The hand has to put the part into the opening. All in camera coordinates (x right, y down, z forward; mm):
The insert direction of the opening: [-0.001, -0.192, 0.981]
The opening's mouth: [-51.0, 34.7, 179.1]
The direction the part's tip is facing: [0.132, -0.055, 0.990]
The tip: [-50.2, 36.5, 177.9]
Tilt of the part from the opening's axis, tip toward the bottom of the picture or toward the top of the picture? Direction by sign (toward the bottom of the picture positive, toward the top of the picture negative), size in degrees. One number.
+8
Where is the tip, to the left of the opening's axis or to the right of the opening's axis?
right
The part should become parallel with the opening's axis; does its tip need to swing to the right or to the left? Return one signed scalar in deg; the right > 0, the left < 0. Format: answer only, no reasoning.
-8
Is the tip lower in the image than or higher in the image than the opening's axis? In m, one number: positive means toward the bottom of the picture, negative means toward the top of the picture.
+0.0015
